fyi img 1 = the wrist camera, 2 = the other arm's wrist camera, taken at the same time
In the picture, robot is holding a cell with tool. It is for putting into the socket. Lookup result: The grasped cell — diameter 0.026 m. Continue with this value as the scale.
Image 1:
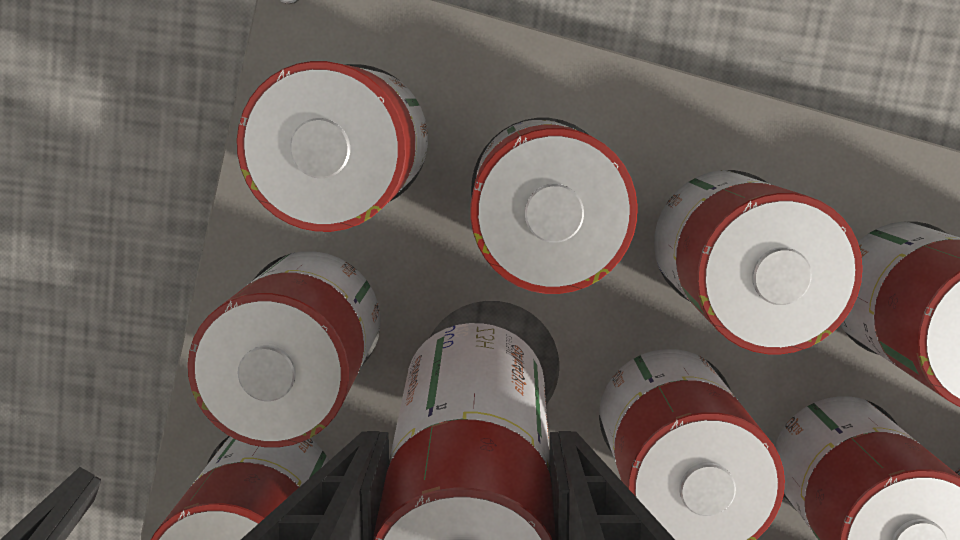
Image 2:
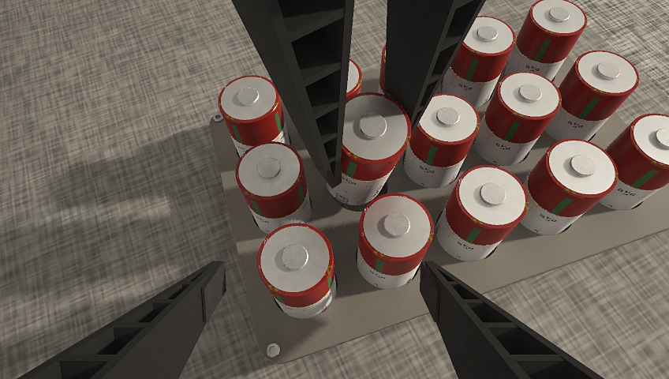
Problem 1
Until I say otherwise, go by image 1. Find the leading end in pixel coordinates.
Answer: [475, 383]
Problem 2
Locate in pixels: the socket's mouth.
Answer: [491, 367]
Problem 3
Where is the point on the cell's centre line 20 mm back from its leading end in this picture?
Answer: [471, 443]
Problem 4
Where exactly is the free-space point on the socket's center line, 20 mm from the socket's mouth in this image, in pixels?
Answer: [490, 400]
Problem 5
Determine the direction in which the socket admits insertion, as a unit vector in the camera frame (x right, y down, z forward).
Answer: [0.00, -0.20, 0.98]
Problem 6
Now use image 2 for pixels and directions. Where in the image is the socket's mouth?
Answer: [358, 184]
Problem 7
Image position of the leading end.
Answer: [353, 177]
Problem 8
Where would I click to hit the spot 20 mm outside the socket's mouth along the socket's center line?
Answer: [359, 162]
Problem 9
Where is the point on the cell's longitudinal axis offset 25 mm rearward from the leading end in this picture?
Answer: [361, 155]
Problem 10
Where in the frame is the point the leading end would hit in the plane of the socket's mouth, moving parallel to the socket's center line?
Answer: [353, 188]
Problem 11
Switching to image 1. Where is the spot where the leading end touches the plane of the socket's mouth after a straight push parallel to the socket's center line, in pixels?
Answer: [476, 367]
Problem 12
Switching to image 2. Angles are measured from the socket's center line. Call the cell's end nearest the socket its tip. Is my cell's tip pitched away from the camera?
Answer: Yes.
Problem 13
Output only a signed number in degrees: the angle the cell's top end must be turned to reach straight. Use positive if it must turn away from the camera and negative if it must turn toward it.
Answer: 10.0
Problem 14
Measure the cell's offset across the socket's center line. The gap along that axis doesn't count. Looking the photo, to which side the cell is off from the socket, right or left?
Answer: Left
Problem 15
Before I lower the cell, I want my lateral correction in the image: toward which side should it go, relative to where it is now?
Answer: The right.
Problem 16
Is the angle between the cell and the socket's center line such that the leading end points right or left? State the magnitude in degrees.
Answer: 6.5° left
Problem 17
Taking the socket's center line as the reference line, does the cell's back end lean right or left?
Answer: right
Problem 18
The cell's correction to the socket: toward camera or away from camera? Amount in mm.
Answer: Away from camera, 1.8 mm.
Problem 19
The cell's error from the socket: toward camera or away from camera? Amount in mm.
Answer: Toward camera, 1.8 mm.
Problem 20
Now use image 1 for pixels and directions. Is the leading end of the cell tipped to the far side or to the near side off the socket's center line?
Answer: near side
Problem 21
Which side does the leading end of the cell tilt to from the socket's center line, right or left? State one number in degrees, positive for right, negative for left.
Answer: 0.3
